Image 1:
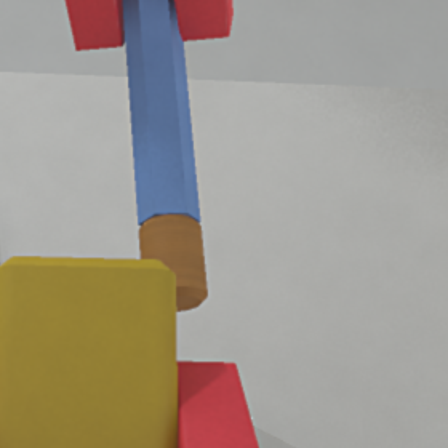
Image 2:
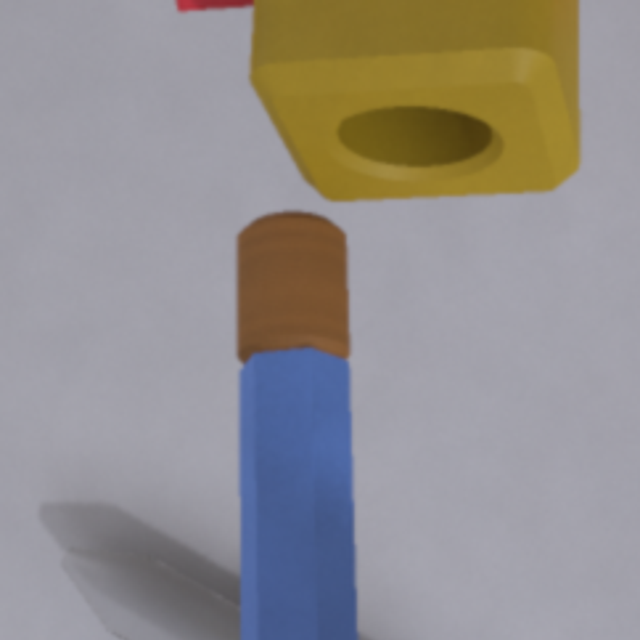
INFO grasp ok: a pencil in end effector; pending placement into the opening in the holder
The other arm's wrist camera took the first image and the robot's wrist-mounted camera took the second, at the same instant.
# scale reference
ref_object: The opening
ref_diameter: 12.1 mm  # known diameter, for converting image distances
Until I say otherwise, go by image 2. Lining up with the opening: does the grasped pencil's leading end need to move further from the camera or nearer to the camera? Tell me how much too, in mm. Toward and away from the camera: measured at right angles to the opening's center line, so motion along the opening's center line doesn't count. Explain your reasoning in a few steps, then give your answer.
Image 2: leading end at (291, 228), opening at (414, 145)
Image 1: leading end at (176, 304), opening at (87, 283)
Let g be the gap along the axis, d the offset away from image 2's camera, and s the offset to the right in image 2
s ≈ -9.7 mm
In image 2 it looks 7.2 mm out along the axis: 0.91 g + 0.42 d + 0.01 s = 7.2
In image 1 it looks -2.6 mm out along the axis: 0.95 g - 0.32 d - 0.07 s = -2.6
Solving: g = 1.4 mm, d = 14.4 mm
Answer: nearer, 14.4 mm
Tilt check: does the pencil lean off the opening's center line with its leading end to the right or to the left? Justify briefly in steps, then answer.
Leading end at (291, 228)
30 mm back along its center line: (298, 581)
If it were straight, that would be at (273, 582)
The difference has a component of 25.1 px to the right
At about 12.72 px/mm, that's 25.1 / 12.72 = 2.0 mm
Its tail end leans asin(2.0 / 30) = 4° that way, so its leading end points to the left
Answer: left
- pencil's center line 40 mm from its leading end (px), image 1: (155, 58)
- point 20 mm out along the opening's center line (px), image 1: (90, 146)
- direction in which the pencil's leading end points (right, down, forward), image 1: [0.04, 0.87, -0.49]
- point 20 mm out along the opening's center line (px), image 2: (407, 392)
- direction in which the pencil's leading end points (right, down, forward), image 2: [-0.02, -0.93, 0.37]
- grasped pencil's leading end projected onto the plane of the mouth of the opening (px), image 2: (292, 213)
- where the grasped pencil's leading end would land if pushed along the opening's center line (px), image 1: (176, 313)
